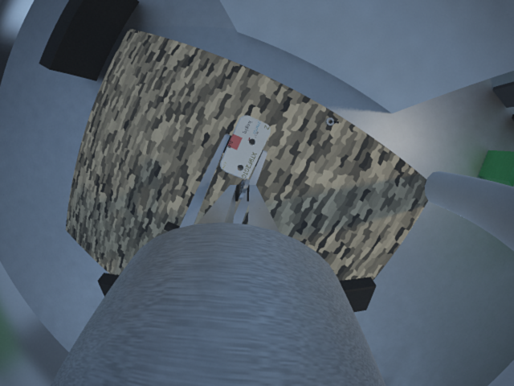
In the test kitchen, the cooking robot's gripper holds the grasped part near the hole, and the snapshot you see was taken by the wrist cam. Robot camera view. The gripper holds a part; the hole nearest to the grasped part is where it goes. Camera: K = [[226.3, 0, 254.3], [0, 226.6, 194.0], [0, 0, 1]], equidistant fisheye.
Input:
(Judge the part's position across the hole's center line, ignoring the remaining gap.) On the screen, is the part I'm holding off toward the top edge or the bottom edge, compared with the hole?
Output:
bottom
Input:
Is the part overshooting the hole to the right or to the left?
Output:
right
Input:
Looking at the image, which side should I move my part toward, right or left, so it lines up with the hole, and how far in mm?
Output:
Left, 4.2 mm
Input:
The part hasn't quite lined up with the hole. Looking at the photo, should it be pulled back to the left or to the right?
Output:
It should be pulled back to the left.
